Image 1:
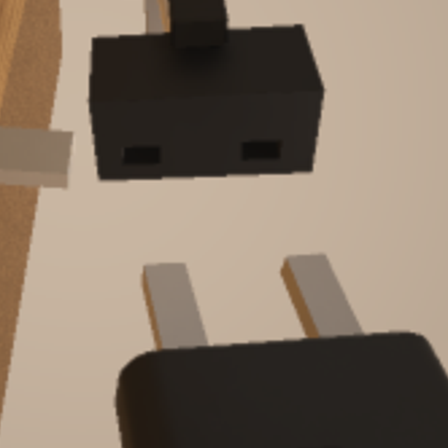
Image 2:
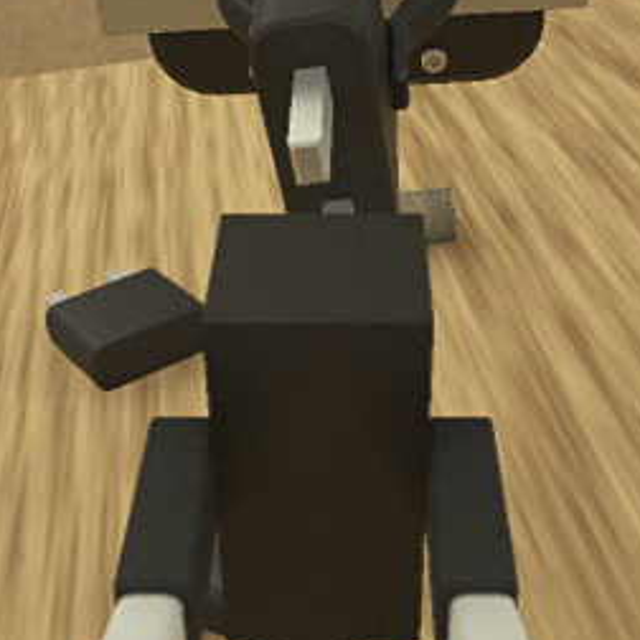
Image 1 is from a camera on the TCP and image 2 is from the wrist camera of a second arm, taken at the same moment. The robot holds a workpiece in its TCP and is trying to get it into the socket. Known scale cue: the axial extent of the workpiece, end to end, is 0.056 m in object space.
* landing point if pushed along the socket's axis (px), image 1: (215, 140)
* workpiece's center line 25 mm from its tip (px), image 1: (287, 420)
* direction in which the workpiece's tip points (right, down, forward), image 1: [-0.12, -0.63, 0.76]
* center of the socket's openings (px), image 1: (200, 153)
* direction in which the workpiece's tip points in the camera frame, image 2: [-0.02, 0.67, -0.75]

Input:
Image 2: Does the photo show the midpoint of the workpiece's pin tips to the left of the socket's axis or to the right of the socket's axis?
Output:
right

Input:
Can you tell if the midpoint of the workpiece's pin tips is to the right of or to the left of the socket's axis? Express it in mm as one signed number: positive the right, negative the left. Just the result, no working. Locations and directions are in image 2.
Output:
+2.9
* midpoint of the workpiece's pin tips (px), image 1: (232, 265)
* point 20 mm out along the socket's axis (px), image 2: (298, 284)
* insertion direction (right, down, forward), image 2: [0.00, 0.54, -0.84]

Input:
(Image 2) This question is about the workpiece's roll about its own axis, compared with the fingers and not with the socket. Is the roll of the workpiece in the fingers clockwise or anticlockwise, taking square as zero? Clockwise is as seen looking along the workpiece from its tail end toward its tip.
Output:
clockwise
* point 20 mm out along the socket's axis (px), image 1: (210, 237)

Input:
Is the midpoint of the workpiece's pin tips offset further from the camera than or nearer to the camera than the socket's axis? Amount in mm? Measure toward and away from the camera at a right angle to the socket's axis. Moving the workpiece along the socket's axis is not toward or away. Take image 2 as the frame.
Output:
nearer, 2.8 mm

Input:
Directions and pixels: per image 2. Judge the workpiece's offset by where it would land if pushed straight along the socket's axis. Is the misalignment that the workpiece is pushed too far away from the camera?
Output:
No

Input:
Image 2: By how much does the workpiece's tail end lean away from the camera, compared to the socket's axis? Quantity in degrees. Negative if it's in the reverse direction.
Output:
-9
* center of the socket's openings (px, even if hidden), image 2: (292, 379)
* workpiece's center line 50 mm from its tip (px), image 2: (334, 38)
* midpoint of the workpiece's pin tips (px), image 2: (323, 234)

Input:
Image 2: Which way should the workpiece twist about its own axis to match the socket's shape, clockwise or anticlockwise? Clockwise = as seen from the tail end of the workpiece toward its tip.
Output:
anticlockwise

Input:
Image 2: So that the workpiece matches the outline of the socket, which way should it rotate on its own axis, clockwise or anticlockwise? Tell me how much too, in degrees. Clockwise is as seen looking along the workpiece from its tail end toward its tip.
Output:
anticlockwise, 9°
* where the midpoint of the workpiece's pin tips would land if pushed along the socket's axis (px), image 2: (319, 360)
